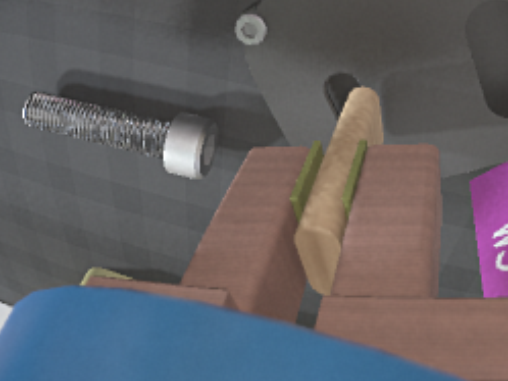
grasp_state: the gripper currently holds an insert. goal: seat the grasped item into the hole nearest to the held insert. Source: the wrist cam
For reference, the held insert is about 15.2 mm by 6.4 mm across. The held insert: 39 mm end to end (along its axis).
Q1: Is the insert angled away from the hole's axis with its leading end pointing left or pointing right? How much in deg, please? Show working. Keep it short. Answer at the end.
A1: Leading end at [366, 119]
30 mm back along its center line: [335, 219]
If it were straight, that would be at [346, 216]
The difference has a component of 9.9 px left
At about 6.4 px/mm, that's 9.9 / 6.4 = 1.5 mm
Its rear end leans asin(1.5 / 30) = 3° that way, so its leading end points right
Answer: 3 degrees right
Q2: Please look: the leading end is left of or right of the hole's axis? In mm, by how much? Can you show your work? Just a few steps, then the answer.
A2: Leading end at [366, 119], hole at [350, 107]
Gap along the axis ≈ 4.2 mm
Pushed straight in, it lands at [368, 109]
Its miss has a component of 17.6 px right
Scale that way ≈ 4.65 px/mm
Offset = 17.6 / 4.65 = 3.8 mm
Answer: 3.8 mm right
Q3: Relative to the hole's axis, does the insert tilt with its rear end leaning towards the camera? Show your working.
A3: Leading end at [366, 119]
30 mm back along its center line: [335, 219]
If it were straight, that would be at [346, 216]
The difference has a component of 6.0 px away from the camera
At about 4.74 px/mm, that's 6.0 / 4.74 = 1.3 mm
Its rear end leans asin(1.3 / 30) = 2° that way, so its leading end points towards the camera
Answer: no
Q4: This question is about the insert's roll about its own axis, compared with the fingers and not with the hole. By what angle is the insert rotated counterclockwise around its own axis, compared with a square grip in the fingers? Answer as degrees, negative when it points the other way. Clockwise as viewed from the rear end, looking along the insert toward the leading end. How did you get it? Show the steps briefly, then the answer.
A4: Across its leading end, its midline runs from [351, 119] to [381, 119]
Square in the fingers, that would run from [351, 119] to [381, 119]
So it's rolled about 0°
Answer: 0
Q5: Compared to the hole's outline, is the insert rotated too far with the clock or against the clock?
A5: with
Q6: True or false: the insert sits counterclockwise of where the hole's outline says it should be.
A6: False.
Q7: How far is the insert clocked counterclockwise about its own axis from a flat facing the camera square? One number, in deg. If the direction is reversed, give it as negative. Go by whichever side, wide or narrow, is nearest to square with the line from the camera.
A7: 22
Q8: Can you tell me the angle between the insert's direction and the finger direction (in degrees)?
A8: 0
